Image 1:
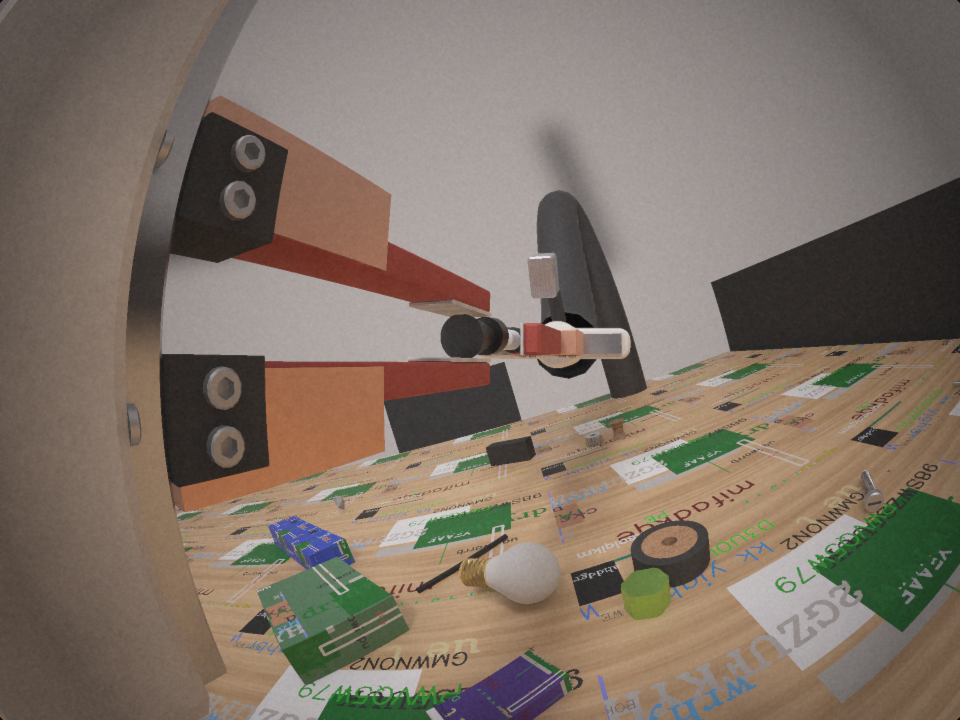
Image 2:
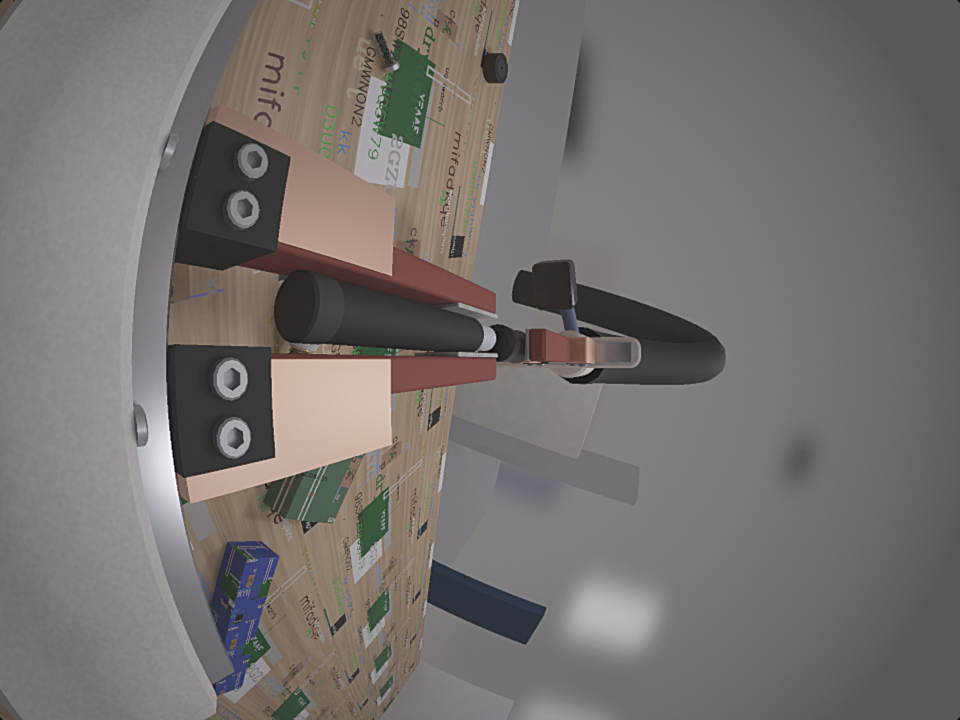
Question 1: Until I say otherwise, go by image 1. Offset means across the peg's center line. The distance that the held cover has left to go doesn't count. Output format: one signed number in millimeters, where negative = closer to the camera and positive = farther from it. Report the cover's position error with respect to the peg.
1.3

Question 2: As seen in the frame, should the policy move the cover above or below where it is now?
Below

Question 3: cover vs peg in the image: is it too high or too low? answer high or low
high

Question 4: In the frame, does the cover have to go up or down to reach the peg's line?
It has to go down in the frame.

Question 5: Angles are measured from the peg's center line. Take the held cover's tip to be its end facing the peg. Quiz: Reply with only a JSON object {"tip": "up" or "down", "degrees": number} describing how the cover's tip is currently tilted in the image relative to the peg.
{"tip": "up", "degrees": 3}
